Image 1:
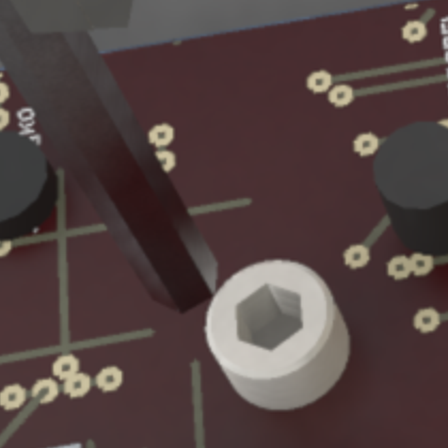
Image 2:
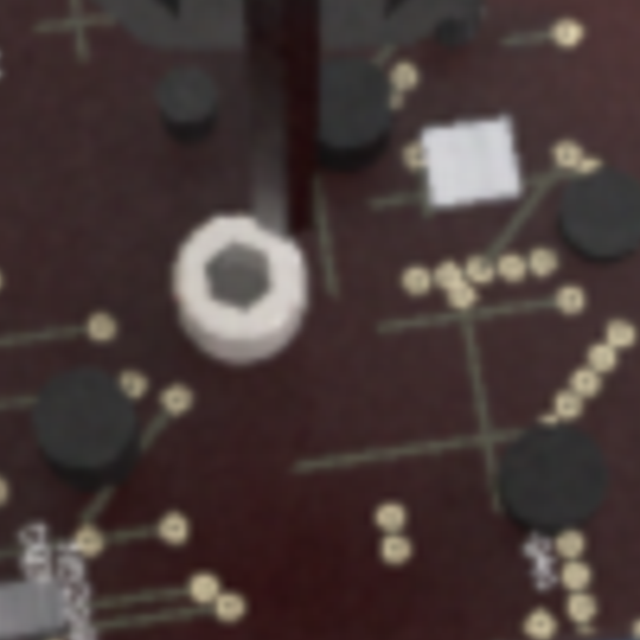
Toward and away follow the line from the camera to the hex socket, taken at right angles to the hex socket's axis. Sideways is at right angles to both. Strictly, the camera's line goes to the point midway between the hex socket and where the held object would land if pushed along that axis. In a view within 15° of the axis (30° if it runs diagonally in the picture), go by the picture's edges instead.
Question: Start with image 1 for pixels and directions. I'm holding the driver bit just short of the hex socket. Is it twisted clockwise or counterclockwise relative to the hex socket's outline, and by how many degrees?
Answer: Clockwise, 8 degrees.

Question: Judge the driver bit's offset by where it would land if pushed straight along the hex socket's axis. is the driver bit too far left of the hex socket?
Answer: yes

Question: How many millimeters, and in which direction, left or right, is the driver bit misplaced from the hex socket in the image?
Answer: 3.5 mm, left

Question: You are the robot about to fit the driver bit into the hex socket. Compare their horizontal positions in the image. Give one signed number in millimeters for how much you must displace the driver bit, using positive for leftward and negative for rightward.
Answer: -3.5 mm
